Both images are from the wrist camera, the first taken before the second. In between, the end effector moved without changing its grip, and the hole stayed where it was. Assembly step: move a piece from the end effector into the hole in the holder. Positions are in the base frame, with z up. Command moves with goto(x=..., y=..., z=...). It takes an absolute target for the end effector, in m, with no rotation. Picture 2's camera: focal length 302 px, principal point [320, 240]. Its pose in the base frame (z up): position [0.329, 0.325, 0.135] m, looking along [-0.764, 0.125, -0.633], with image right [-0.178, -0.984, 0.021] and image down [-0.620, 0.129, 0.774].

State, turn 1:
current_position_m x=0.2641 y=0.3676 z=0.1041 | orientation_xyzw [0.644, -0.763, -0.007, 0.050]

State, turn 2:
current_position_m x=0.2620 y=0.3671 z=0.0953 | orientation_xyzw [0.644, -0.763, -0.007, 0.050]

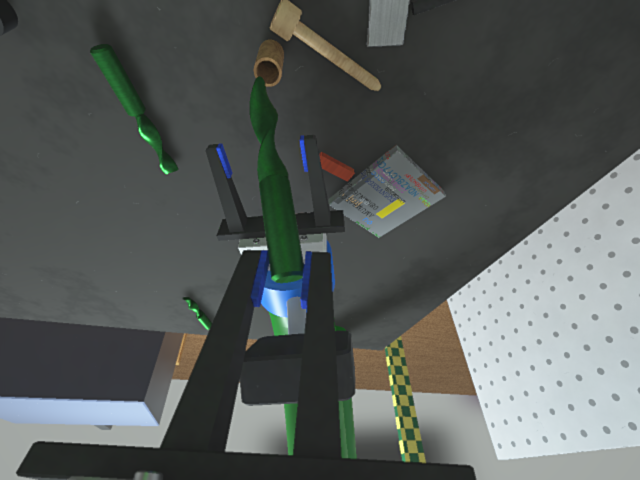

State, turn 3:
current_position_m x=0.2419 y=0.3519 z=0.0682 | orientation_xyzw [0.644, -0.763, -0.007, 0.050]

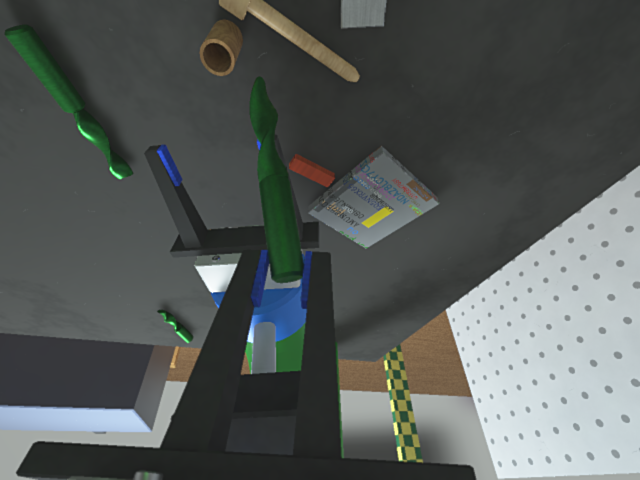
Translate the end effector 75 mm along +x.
goto(x=0.3169, y=0.3519, z=0.0682)
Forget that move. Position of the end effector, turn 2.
x=0.2620 y=0.3671 z=0.0953
